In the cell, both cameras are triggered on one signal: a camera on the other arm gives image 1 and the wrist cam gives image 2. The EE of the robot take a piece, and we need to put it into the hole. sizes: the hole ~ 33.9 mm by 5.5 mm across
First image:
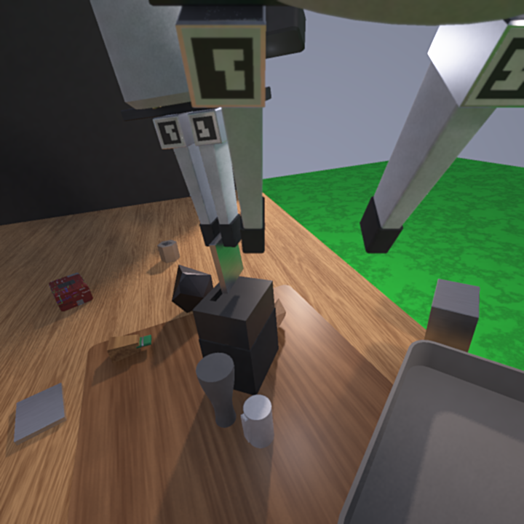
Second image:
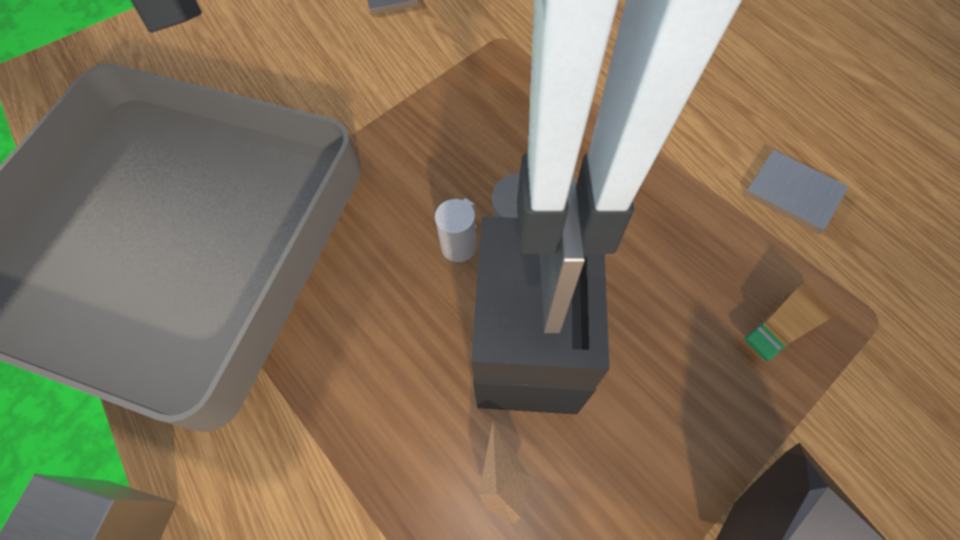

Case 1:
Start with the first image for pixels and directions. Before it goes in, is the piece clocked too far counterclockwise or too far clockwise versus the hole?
counterclockwise
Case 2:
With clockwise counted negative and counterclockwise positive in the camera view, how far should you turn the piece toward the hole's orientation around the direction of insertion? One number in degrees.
-3°
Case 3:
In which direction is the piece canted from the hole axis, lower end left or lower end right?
right
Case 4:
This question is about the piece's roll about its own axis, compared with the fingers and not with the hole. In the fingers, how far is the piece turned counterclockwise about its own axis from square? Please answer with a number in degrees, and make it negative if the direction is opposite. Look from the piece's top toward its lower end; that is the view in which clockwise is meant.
-1
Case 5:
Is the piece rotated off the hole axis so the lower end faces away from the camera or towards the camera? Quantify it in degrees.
away, 4°
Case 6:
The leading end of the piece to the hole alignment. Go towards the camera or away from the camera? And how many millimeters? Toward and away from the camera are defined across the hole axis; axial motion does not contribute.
away, 6.5 mm
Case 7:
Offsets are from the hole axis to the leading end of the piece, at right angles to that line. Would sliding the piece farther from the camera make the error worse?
No
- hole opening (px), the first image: (223, 289)
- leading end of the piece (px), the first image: (233, 280)
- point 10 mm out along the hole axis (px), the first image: (221, 278)
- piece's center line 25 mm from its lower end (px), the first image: (227, 253)
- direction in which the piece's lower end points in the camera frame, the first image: [0.15, 0.84, 0.53]
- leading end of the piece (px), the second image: (548, 285)
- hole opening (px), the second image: (580, 300)
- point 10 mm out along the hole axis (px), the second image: (584, 289)
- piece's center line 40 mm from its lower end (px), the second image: (567, 208)
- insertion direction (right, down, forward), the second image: [0.04, 0.43, 0.90]
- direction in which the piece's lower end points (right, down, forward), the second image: [0.00, 0.52, 0.86]
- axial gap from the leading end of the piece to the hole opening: 10.4 mm
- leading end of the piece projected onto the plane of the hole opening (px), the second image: (545, 298)
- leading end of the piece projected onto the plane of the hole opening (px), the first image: (235, 291)
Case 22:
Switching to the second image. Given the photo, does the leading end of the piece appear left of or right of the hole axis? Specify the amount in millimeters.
left, 11.1 mm
